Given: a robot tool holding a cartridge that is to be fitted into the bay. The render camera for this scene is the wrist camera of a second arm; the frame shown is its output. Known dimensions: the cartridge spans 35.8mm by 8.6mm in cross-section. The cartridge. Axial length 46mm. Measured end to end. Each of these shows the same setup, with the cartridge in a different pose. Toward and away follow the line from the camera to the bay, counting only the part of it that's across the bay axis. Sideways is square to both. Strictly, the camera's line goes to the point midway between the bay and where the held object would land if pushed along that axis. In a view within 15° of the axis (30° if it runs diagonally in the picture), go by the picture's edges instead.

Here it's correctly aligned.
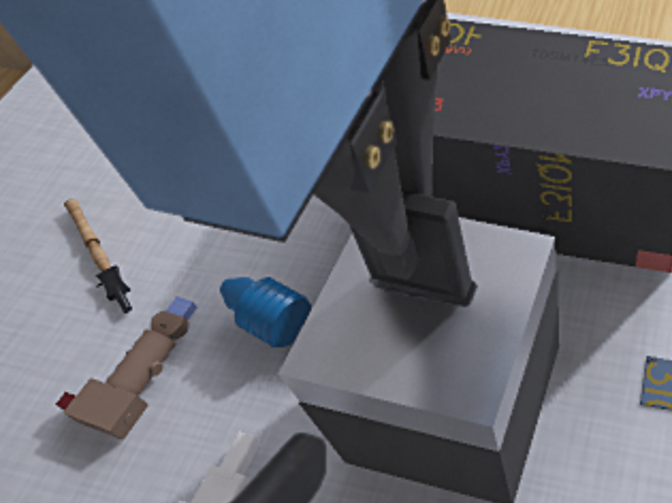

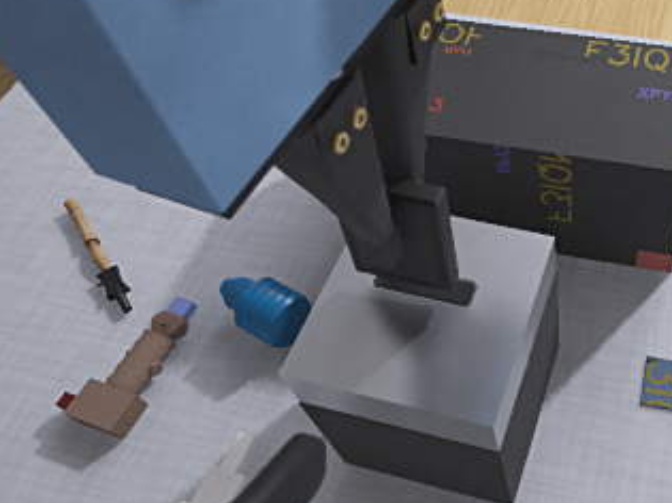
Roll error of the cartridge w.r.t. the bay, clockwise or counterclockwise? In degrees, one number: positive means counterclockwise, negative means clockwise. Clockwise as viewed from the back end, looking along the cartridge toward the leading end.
1
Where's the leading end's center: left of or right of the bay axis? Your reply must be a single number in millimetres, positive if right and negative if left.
-3.9
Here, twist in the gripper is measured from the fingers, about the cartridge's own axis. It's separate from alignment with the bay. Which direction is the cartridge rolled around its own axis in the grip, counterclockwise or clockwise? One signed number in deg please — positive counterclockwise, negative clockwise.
7
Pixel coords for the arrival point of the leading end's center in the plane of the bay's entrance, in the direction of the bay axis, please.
(411, 285)

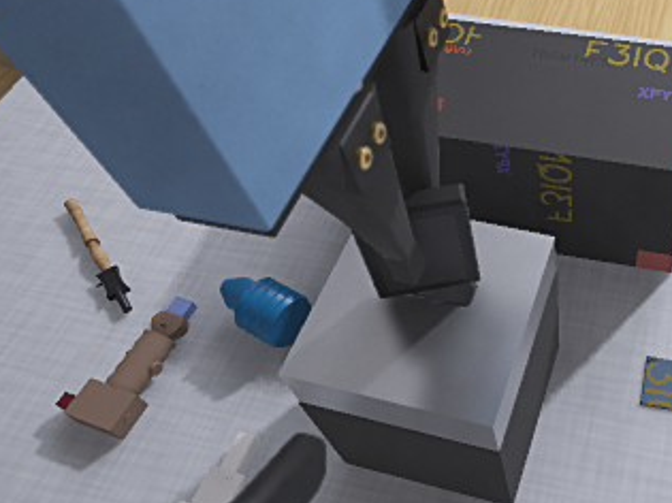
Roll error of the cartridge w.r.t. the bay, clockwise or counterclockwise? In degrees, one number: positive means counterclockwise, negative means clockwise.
26
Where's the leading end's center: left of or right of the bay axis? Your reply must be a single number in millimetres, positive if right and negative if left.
2.5
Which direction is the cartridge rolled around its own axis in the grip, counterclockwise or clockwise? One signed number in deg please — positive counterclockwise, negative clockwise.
26
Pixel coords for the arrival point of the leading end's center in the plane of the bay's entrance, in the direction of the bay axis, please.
(431, 286)

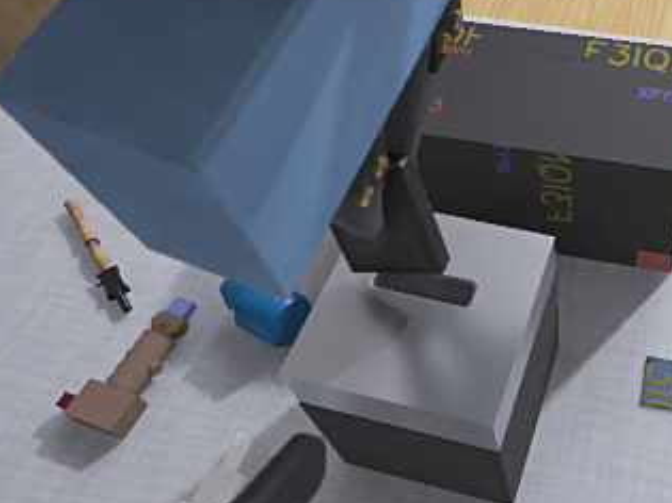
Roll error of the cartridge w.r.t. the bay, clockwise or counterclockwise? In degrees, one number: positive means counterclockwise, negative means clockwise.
3
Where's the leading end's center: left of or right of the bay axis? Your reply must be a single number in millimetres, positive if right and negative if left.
-5.1
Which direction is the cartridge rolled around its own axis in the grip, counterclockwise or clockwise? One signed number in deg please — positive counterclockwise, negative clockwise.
12
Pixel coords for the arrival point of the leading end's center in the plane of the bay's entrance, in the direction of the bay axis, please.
(406, 281)

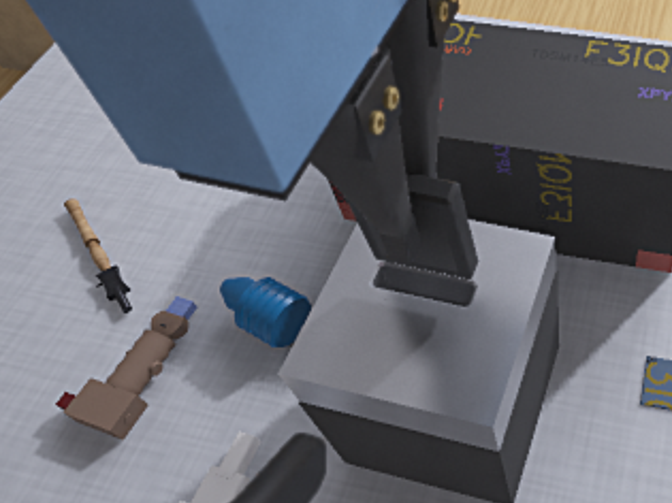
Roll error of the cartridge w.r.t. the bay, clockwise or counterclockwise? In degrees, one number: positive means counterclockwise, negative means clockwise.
0
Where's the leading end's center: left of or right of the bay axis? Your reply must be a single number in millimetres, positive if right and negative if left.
3.8
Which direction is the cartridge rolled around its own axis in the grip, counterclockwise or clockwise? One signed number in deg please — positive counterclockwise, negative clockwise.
0
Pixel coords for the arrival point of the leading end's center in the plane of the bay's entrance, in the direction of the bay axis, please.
(432, 279)

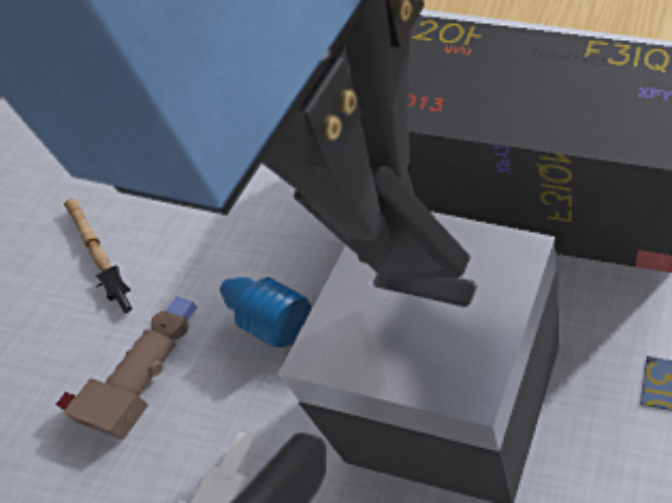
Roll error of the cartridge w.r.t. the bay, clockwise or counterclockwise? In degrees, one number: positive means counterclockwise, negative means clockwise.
-2
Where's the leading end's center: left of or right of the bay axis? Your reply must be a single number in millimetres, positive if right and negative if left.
3.0
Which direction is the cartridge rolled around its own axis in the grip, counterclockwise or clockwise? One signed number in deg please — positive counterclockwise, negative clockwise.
-3
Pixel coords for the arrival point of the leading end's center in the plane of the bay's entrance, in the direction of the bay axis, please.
(435, 297)

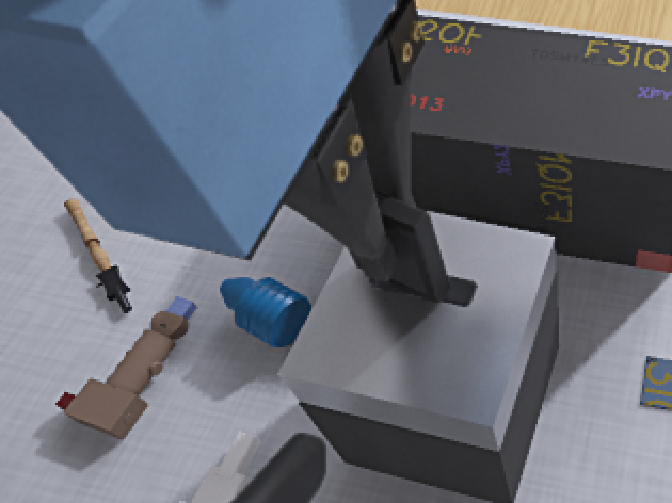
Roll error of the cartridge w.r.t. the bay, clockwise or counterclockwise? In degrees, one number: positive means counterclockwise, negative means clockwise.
-12
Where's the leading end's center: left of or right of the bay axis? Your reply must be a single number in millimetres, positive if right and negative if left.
-5.7
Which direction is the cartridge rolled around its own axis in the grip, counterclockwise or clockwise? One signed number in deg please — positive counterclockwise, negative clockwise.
-12
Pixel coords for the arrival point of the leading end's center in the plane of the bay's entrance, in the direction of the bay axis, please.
(404, 278)

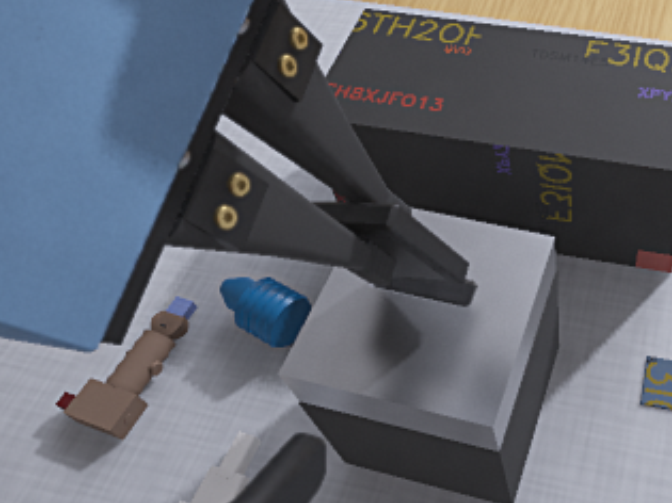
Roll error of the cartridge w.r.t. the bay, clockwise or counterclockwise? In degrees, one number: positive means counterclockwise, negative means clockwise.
0
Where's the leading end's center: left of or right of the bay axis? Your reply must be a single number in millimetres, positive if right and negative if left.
1.9
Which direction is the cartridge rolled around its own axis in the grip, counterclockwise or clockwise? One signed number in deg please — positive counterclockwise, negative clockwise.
0
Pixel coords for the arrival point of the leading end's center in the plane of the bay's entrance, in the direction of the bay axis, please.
(428, 285)
